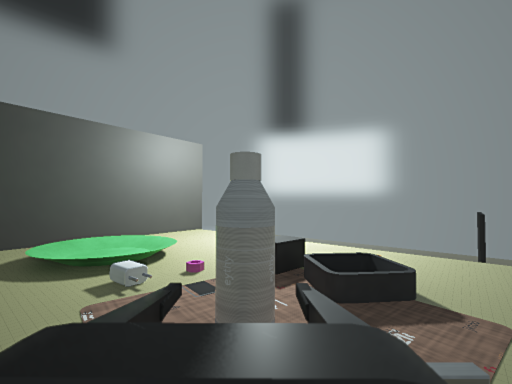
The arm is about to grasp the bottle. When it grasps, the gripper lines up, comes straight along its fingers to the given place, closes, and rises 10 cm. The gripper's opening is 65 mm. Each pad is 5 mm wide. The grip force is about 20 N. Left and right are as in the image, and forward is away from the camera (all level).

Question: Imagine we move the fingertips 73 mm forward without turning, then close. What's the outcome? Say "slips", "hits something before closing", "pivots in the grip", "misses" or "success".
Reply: success

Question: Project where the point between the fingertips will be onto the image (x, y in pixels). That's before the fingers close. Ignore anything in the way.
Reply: (244, 259)
